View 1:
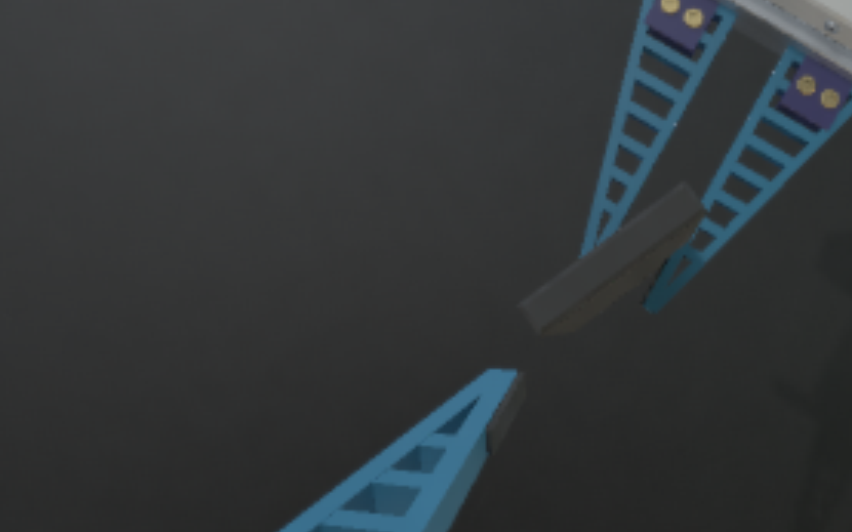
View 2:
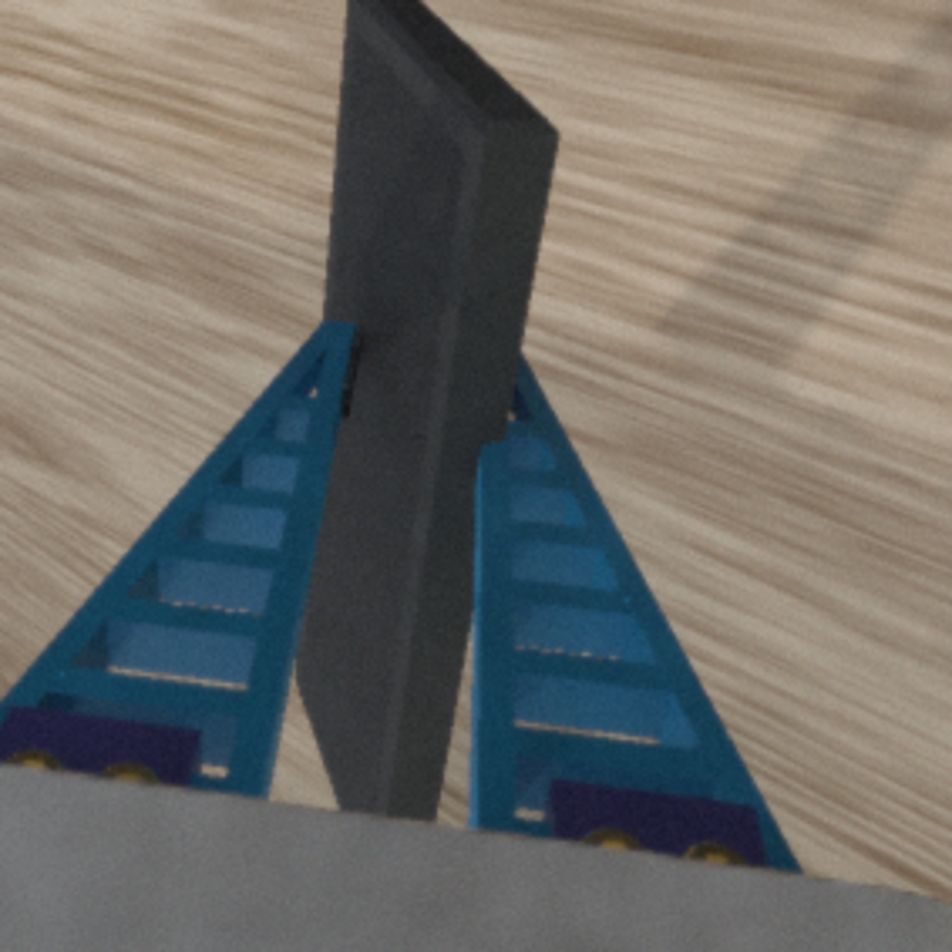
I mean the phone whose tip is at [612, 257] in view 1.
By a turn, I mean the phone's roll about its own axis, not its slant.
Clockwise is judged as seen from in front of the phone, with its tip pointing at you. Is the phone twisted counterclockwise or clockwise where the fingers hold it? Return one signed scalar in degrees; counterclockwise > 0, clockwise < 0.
-24
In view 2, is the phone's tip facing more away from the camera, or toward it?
away
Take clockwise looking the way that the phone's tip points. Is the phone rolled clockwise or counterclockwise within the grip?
counterclockwise
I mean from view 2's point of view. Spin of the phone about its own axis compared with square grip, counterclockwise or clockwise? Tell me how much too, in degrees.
counterclockwise, 24°
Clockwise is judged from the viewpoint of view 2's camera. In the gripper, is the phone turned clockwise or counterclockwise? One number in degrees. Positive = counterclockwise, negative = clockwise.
+24
